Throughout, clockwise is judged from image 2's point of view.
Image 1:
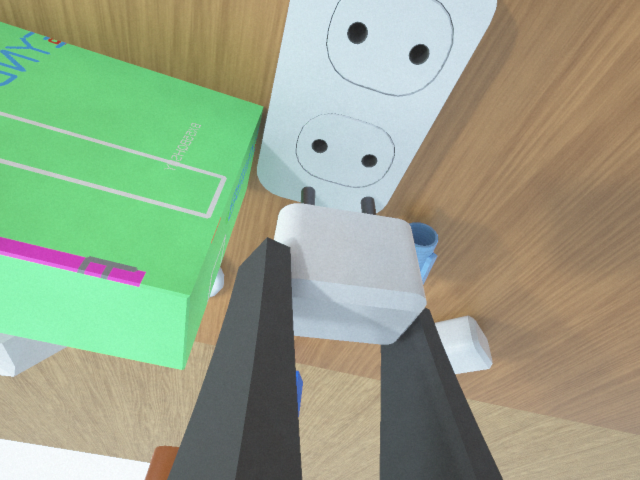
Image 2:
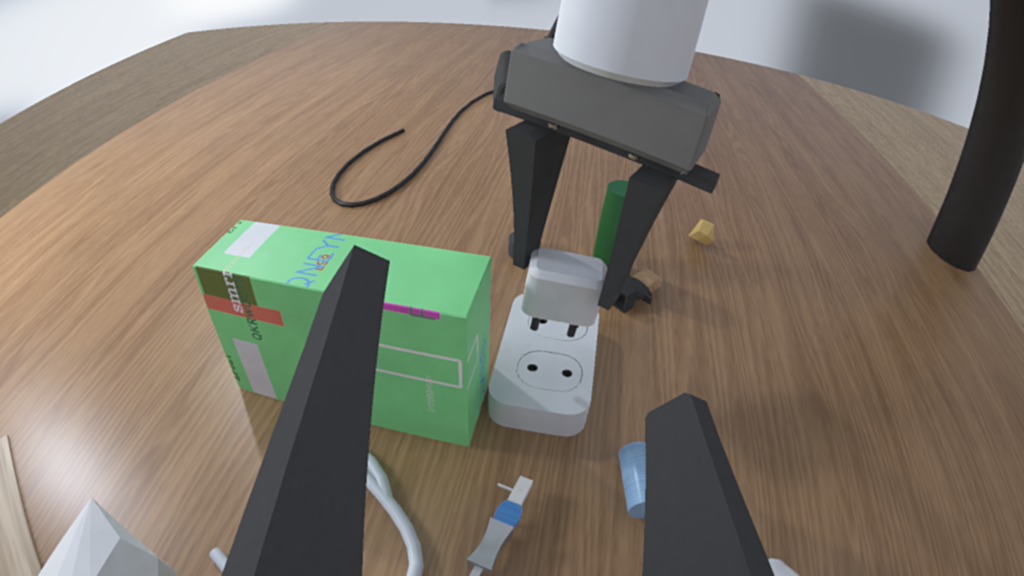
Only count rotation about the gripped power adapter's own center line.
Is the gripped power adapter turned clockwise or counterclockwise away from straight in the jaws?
Counterclockwise
